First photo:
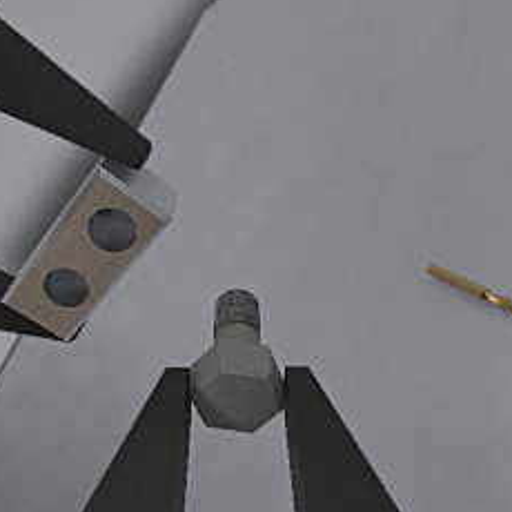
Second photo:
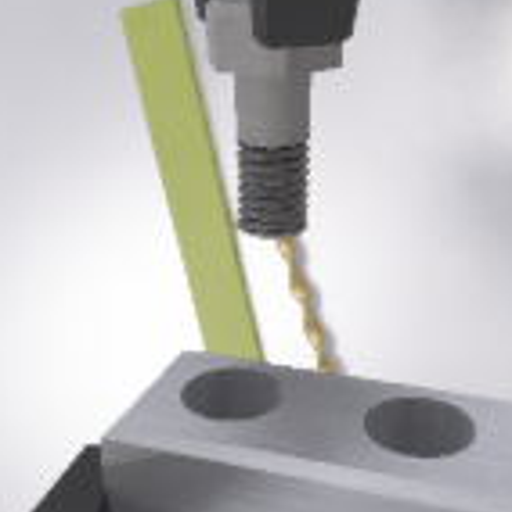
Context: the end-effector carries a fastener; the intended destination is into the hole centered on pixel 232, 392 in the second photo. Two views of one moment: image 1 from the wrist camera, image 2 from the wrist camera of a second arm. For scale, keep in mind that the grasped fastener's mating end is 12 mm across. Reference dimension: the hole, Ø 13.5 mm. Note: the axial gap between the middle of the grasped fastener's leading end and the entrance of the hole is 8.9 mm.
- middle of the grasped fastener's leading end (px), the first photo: [237, 305]
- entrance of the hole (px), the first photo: [112, 230]
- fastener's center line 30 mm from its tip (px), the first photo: [236, 384]
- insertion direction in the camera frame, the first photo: [0.05, -0.51, 0.86]
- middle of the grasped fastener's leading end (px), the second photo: [272, 227]
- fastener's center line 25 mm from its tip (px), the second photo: [272, 74]
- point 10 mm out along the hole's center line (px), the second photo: [230, 324]
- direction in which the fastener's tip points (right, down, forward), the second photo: [0.00, 0.91, 0.42]
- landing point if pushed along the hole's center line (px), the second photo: [273, 277]
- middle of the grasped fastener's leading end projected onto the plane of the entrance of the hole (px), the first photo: [237, 287]
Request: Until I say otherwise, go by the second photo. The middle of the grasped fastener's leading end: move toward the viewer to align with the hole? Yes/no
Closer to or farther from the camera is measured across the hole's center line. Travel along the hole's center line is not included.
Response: yes
